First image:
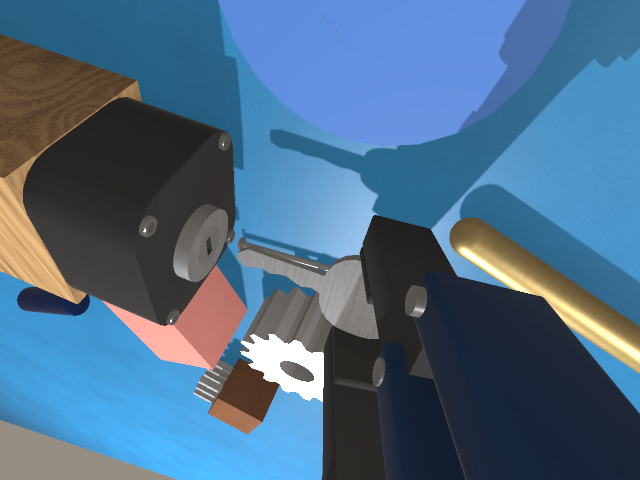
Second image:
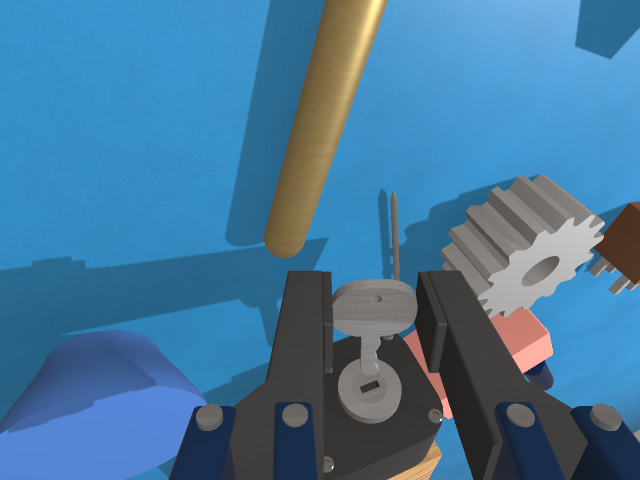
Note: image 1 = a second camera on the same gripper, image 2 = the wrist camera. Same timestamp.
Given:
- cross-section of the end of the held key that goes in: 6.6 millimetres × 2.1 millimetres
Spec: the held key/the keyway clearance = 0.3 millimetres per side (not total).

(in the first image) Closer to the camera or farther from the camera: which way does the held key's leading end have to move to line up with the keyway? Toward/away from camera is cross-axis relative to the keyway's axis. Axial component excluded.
Closer
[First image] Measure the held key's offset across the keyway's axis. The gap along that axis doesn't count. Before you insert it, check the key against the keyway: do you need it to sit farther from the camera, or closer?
Closer
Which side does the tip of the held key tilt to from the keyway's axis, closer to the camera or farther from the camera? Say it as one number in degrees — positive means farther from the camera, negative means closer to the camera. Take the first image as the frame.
1
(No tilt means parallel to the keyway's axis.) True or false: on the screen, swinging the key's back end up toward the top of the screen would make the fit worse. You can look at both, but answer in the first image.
True
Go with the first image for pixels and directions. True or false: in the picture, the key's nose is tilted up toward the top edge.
False
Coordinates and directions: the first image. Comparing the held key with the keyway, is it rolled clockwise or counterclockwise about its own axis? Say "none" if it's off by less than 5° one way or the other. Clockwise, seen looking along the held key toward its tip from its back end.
Clockwise
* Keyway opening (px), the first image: [209, 245]
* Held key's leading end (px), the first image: [238, 253]
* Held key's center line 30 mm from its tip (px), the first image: [333, 287]
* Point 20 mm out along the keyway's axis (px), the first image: [270, 269]
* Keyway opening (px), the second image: [369, 386]
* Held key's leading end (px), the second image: [369, 372]
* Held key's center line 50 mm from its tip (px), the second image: [374, 285]
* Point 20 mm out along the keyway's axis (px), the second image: [373, 360]
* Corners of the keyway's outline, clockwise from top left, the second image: [359, 386], [376, 379], [380, 386], [362, 393]
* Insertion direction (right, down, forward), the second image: [0.02, 0.69, 0.72]
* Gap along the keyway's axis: 9.2 mm
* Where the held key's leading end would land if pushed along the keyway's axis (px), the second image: [368, 383]
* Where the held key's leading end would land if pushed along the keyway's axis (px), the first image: [211, 243]
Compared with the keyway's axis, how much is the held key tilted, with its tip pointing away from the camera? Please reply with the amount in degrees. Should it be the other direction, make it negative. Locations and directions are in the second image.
0
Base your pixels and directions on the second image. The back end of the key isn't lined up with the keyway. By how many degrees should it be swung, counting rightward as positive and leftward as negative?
+2°
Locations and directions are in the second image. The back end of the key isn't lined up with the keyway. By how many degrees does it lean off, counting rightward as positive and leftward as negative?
-2°
